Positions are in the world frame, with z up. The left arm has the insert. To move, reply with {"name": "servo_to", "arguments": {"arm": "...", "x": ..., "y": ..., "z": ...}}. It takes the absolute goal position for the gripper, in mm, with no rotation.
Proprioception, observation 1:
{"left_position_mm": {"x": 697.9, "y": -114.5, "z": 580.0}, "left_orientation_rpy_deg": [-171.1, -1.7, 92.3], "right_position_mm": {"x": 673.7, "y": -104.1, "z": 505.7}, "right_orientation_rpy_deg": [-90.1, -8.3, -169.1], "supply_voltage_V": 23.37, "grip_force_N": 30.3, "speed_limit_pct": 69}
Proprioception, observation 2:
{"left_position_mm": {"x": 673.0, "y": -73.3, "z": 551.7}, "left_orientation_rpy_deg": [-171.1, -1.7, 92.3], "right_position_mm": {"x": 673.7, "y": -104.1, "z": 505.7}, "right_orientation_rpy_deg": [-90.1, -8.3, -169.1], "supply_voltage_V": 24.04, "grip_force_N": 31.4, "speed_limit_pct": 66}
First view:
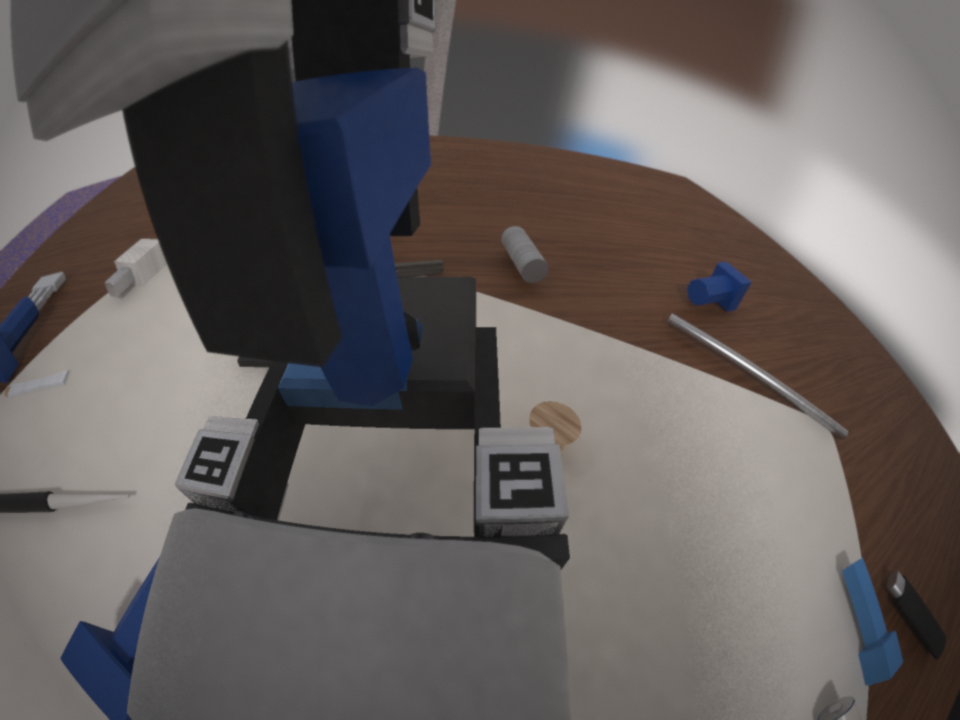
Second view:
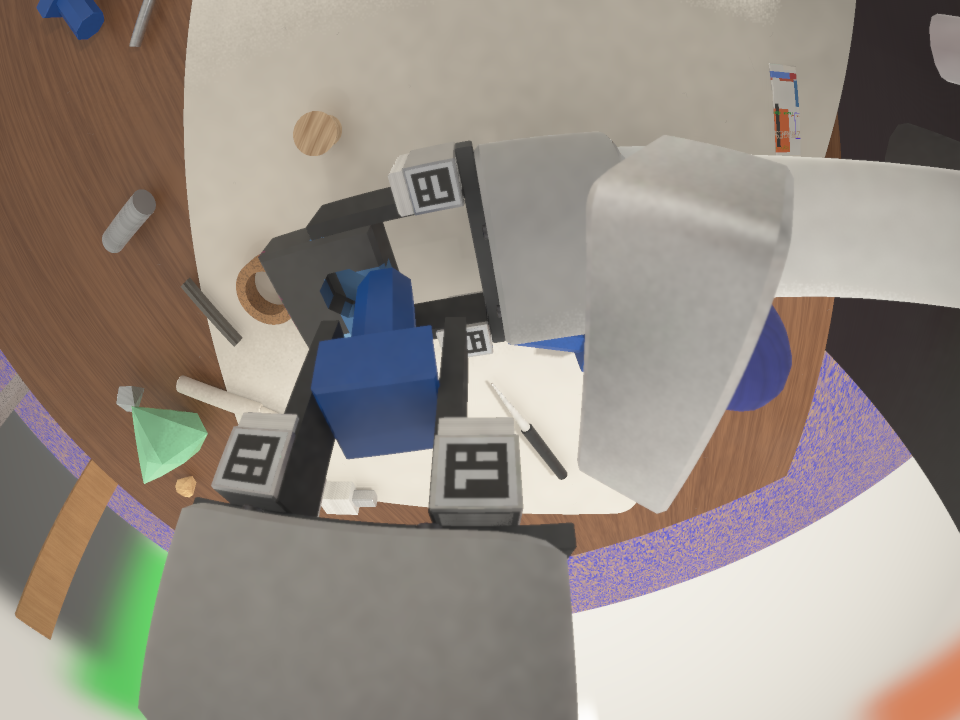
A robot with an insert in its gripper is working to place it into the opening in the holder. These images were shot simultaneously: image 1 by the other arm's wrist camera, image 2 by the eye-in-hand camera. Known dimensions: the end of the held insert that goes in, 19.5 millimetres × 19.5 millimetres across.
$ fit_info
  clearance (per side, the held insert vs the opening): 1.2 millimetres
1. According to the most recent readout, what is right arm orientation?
[-90.1, -8.3, -169.1]
